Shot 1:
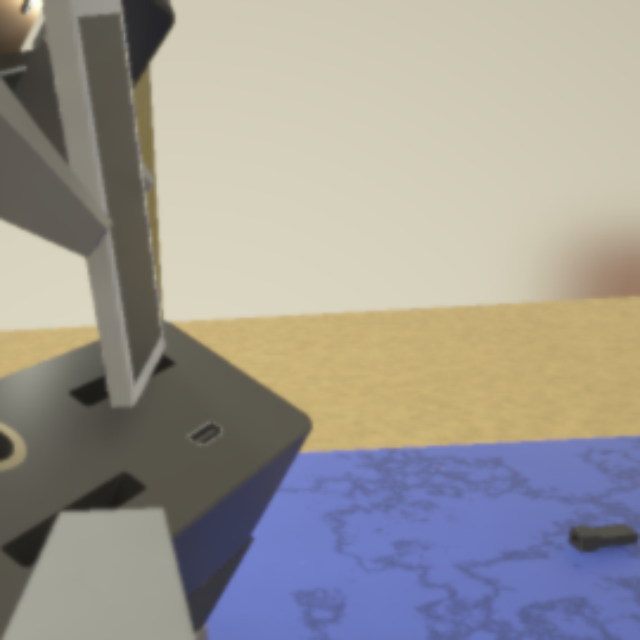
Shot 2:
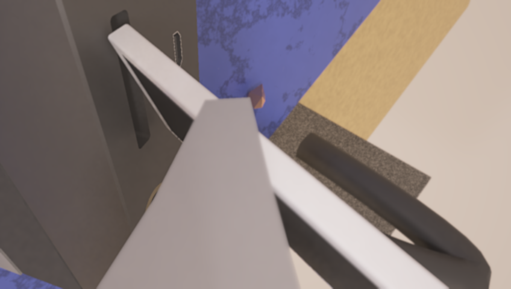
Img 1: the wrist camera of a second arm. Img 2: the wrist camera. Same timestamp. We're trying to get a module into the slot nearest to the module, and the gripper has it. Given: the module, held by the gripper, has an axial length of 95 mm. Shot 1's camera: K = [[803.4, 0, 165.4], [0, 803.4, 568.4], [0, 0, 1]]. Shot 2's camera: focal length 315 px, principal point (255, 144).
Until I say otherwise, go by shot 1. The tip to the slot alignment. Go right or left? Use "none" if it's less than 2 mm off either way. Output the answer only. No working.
Left
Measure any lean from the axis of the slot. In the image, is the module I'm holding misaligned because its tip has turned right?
Yes
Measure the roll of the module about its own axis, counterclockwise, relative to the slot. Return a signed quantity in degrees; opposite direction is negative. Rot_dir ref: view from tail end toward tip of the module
23
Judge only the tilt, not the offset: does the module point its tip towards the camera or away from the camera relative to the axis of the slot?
Towards
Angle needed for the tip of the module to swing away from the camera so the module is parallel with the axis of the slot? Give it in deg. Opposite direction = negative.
6
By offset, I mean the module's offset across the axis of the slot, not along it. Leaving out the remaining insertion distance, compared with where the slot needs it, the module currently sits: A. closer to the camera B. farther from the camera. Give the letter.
A
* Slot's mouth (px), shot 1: (125, 377)
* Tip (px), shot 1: (140, 375)
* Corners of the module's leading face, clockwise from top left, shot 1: (146, 348), (163, 347), (132, 407), (112, 408)
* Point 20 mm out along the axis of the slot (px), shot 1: (146, 319)
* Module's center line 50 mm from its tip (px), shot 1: (113, 196)
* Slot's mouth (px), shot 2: (133, 88)
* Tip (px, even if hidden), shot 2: (150, 84)
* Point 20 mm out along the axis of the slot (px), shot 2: (189, 102)
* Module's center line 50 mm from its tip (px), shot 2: (253, 178)
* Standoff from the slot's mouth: 3.5 mm
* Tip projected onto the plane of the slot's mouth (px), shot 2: (141, 82)
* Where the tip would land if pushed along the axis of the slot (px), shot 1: (136, 385)
